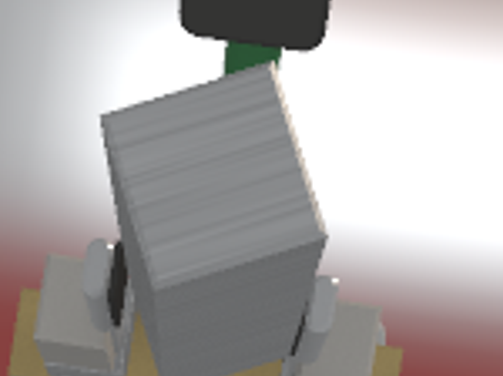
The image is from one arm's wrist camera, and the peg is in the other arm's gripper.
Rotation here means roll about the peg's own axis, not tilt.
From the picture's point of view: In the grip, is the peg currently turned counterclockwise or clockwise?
counterclockwise
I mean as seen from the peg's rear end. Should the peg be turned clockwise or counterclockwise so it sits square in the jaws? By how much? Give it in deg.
counterclockwise, 26.3°
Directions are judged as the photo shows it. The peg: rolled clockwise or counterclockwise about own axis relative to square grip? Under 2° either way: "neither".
counterclockwise
